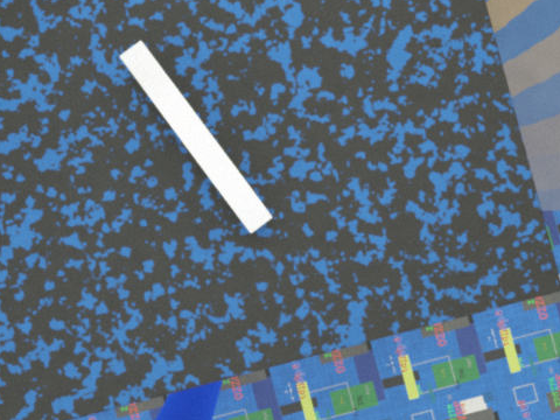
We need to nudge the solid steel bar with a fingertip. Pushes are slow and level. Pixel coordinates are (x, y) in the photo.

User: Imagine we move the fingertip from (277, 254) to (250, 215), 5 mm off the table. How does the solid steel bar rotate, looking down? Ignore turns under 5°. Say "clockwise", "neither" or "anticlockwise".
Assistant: neither
